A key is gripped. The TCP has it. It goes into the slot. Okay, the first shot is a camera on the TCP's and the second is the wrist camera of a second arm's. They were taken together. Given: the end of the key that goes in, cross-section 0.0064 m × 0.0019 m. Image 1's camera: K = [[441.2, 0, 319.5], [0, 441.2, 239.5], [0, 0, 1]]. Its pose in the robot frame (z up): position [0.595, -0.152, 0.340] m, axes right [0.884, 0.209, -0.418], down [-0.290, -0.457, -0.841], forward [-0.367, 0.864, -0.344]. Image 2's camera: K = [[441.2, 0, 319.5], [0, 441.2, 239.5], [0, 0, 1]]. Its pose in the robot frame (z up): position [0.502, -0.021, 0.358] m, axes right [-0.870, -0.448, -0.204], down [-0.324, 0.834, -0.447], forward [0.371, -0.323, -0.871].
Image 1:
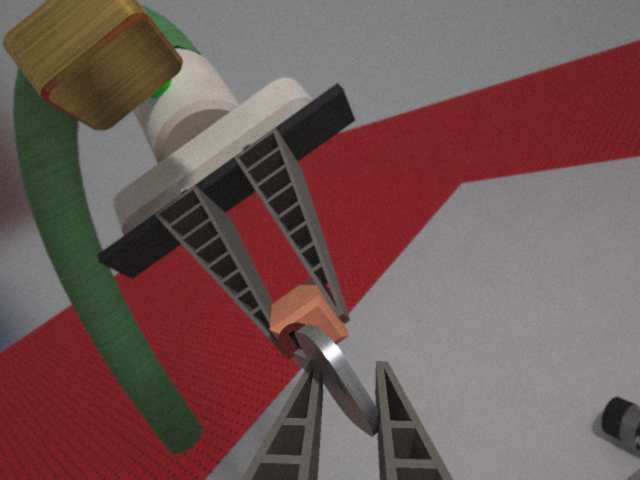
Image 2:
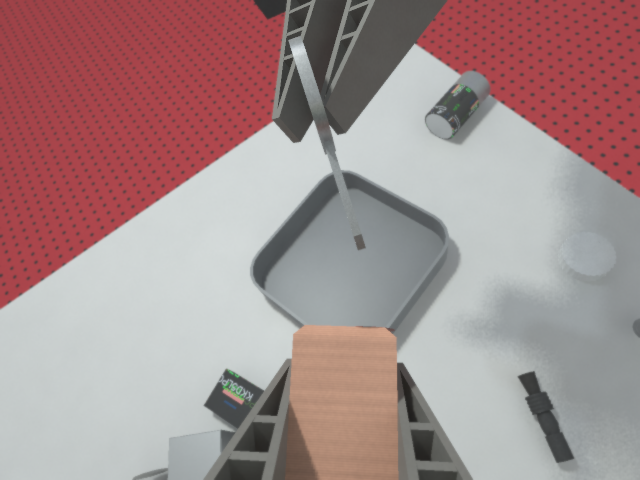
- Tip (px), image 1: (300, 358)
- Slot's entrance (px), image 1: (296, 340)
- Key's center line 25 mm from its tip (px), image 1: (320, 369)
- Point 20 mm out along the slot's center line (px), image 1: (298, 366)
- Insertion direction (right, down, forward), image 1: [-0.08, -0.17, 0.98]
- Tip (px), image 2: (361, 249)
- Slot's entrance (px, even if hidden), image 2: (366, 329)
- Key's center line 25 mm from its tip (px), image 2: (329, 149)
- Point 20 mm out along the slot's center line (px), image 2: (367, 242)
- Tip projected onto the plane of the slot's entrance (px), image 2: (361, 329)
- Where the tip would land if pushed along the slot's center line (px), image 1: (298, 336)

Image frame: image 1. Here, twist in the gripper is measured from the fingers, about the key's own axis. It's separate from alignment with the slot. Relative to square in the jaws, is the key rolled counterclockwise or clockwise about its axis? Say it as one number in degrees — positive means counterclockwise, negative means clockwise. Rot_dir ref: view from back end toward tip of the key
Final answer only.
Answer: 34.2

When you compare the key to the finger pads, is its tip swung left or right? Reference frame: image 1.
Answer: Left

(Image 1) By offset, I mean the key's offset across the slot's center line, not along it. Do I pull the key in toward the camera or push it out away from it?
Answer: Push it out away from the camera, 1.4 mm.

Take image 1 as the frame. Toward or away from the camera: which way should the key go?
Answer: Away from the camera

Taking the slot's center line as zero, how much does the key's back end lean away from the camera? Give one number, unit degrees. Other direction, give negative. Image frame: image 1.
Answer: -17.8

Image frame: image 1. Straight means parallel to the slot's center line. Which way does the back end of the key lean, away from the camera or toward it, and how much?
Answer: Toward the camera, 17.8 degrees.

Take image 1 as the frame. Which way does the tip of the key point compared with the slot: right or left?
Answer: Left

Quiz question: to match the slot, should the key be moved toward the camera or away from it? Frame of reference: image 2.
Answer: Away from it

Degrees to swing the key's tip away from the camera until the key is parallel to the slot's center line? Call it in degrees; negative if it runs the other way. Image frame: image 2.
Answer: -10.2
